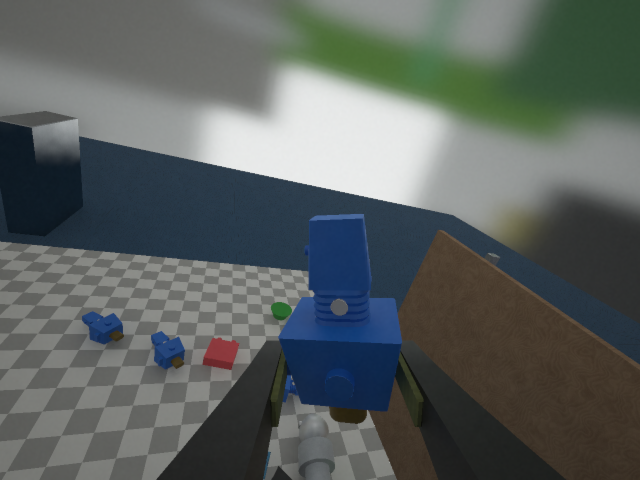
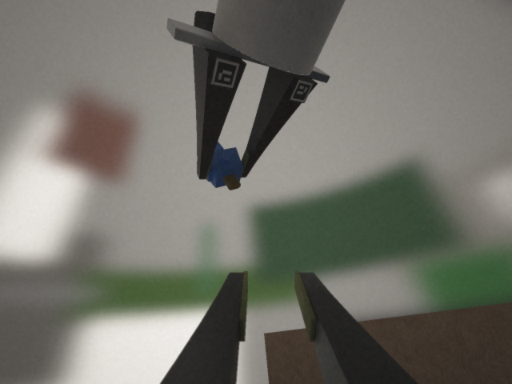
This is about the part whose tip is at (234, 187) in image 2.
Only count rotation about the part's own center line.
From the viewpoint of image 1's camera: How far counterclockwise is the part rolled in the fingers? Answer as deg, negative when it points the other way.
-11
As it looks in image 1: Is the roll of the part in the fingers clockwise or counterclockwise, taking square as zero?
clockwise
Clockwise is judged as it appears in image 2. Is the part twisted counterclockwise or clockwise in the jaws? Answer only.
counterclockwise
